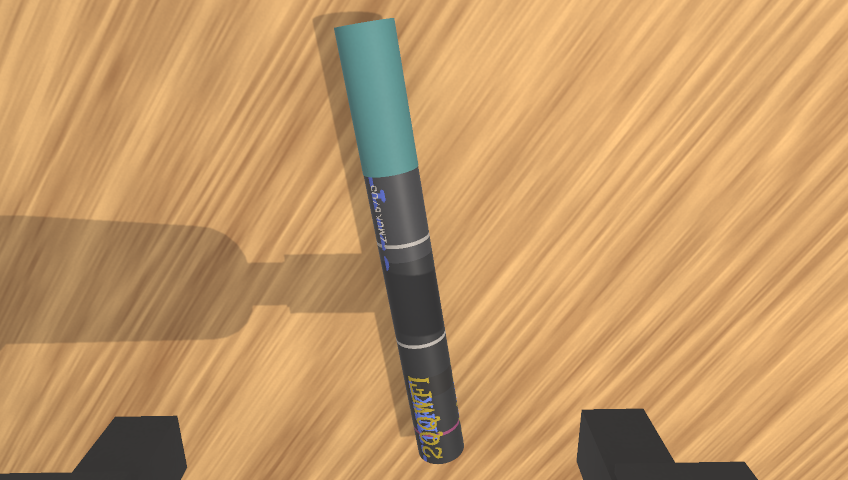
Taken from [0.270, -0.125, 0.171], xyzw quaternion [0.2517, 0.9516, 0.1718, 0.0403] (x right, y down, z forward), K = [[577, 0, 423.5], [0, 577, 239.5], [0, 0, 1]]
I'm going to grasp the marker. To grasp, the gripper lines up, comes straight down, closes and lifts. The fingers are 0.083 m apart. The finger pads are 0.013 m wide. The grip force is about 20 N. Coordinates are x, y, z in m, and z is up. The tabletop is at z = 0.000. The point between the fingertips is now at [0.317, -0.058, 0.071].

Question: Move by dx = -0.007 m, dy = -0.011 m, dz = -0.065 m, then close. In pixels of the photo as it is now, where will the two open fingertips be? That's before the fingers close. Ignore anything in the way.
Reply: [262, 262] and [529, 258]

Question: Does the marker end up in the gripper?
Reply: Yes.

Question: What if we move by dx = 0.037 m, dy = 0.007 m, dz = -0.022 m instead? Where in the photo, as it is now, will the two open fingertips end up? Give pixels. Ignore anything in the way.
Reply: [119, 455] and [437, 450]
